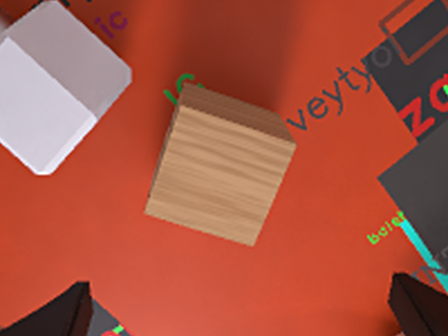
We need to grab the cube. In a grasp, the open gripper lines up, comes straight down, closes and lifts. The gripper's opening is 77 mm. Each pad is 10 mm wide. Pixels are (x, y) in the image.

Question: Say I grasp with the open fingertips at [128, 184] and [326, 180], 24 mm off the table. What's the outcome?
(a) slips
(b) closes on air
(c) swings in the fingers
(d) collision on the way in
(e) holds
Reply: e
